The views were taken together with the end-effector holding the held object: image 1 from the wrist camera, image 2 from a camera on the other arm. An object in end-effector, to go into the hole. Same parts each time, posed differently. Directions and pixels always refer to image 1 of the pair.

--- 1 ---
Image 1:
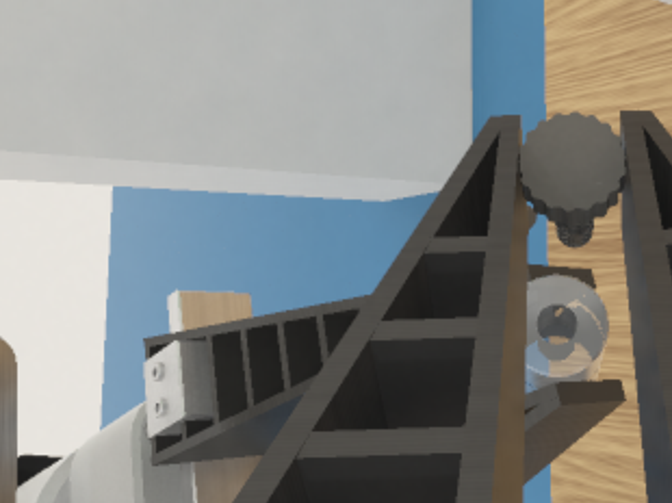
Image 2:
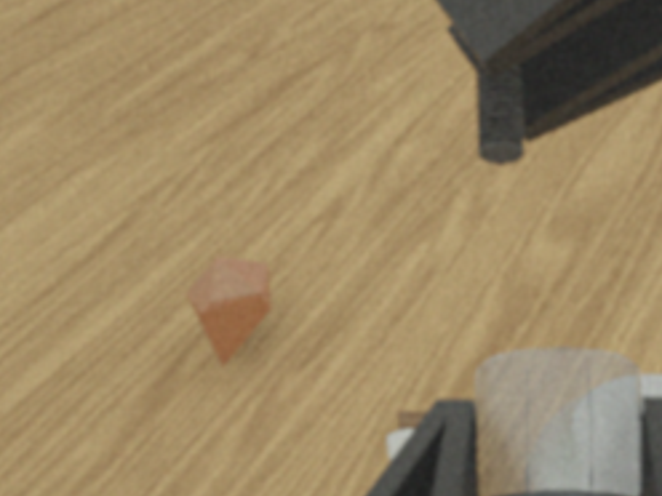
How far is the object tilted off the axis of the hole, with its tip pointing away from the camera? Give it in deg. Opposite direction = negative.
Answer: -0.9
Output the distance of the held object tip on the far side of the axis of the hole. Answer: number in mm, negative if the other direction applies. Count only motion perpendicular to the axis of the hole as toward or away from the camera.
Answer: 6.4
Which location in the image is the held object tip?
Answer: [574, 230]

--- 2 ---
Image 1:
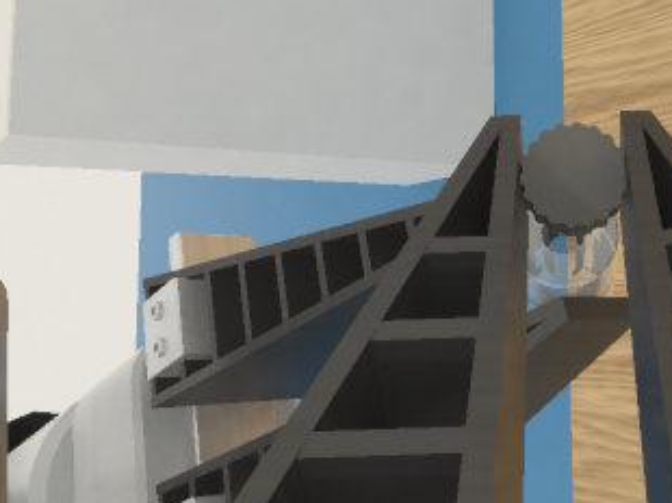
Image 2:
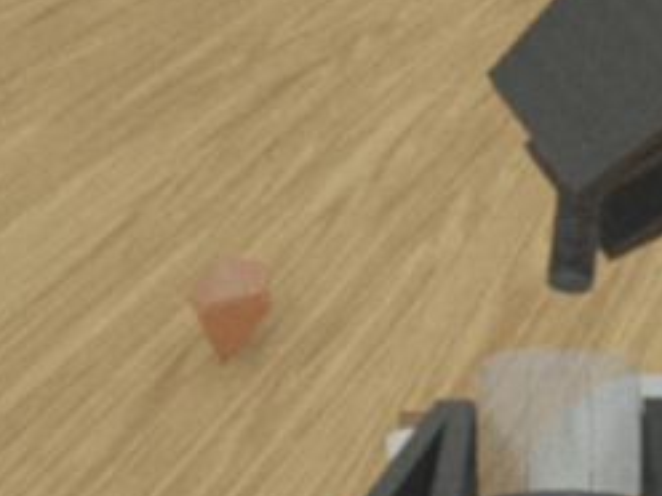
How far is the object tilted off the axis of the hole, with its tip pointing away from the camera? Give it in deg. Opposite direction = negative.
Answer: 6.7
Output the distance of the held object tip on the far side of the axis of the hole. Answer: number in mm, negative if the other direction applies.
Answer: -1.1
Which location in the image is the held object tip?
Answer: [569, 219]

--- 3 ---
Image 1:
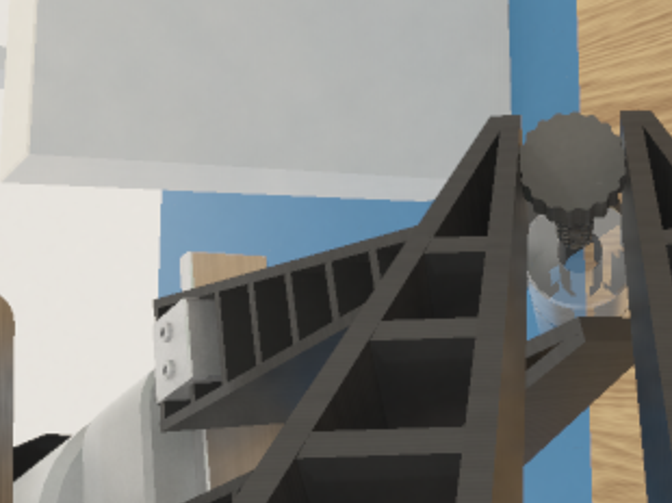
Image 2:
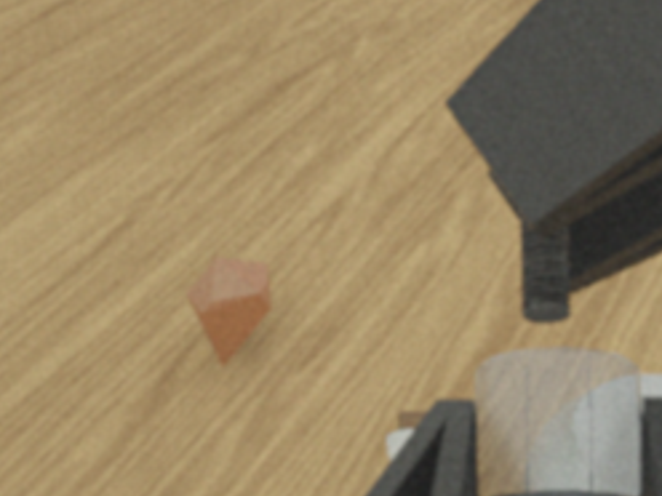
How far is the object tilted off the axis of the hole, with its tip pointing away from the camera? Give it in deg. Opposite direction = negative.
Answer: -0.8
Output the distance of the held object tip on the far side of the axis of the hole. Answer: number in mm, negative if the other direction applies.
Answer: 1.0
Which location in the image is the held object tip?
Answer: [574, 230]

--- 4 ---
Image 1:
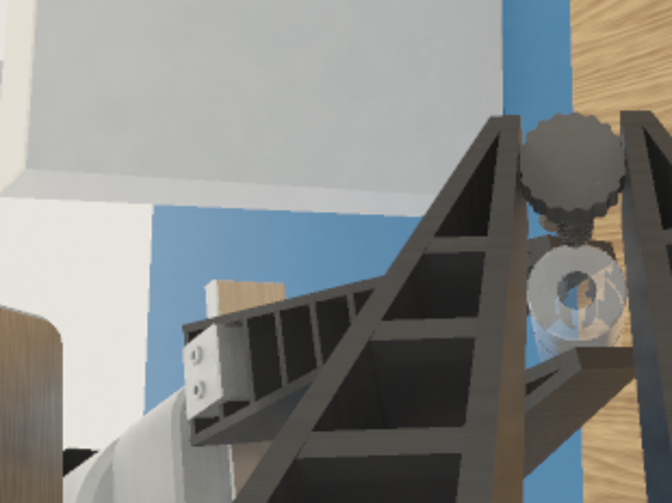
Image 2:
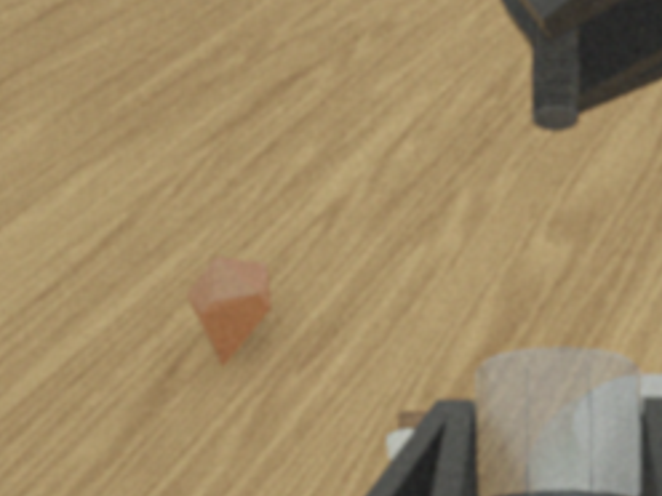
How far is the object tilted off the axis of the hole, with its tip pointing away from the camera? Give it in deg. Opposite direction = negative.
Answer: 0.0
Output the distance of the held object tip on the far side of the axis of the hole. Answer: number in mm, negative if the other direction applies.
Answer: 0.0
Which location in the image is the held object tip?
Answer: [574, 230]

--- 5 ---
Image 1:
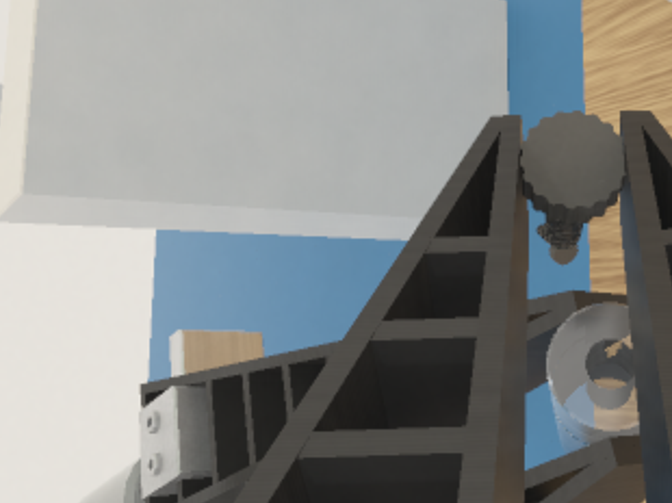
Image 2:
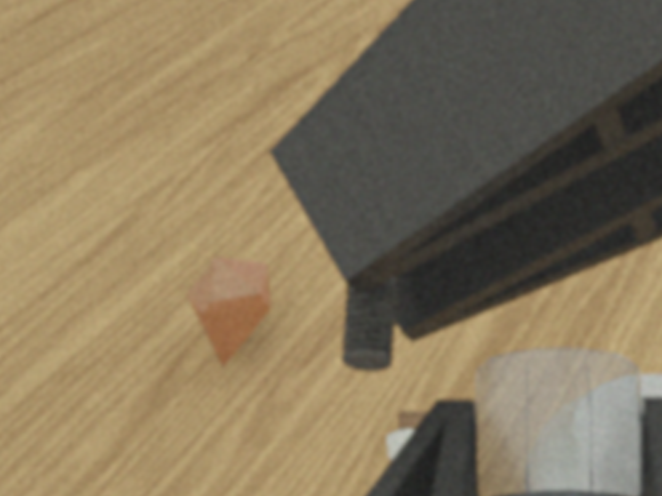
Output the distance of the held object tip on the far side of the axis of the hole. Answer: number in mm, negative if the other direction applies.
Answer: 17.2
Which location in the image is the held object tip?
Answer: [562, 232]
